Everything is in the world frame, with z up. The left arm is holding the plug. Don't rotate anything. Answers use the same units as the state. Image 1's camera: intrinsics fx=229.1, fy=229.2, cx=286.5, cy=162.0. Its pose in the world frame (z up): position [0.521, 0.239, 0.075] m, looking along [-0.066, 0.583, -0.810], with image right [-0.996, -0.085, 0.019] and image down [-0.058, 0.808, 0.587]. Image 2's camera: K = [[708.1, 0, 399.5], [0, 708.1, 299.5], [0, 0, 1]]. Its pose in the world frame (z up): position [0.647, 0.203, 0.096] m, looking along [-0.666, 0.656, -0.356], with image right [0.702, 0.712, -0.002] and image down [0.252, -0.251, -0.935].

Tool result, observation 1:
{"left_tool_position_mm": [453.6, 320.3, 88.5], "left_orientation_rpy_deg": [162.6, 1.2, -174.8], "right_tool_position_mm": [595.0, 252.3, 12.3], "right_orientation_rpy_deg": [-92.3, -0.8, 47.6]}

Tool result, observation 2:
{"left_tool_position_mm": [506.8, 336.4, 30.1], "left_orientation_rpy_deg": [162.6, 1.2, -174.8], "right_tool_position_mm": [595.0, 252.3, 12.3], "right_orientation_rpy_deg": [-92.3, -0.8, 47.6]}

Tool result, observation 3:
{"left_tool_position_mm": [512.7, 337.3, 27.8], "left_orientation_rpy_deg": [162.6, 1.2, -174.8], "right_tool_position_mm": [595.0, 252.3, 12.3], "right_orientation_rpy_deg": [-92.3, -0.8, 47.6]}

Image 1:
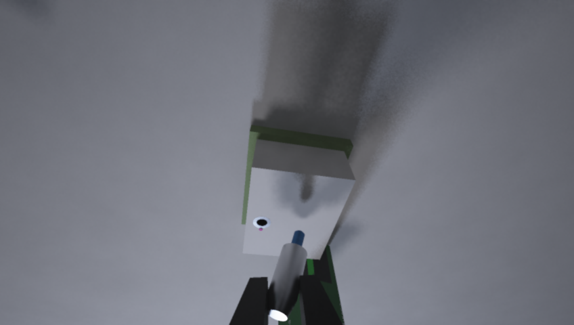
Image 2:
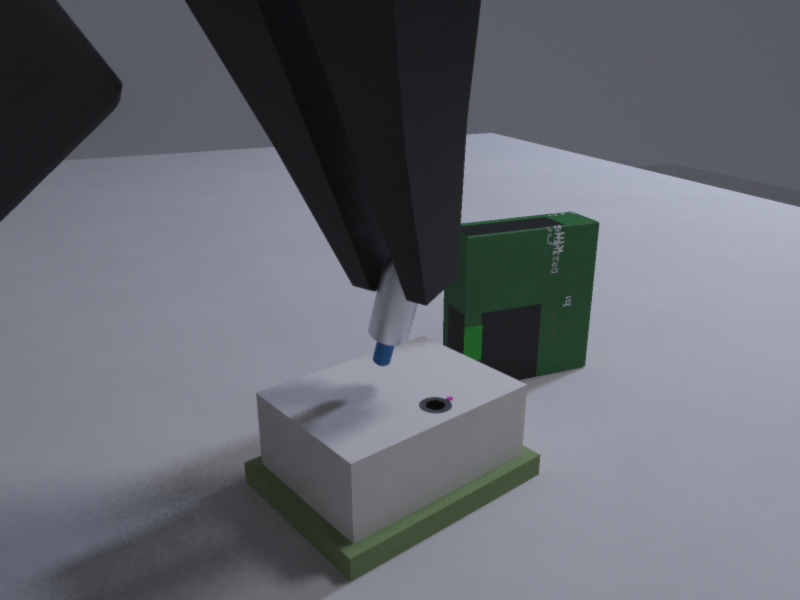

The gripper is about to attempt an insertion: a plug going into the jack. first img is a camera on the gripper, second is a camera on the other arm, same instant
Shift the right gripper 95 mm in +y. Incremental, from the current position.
[0.0, 95.0, 0.0]

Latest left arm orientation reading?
[162.6, 1.2, -174.8]
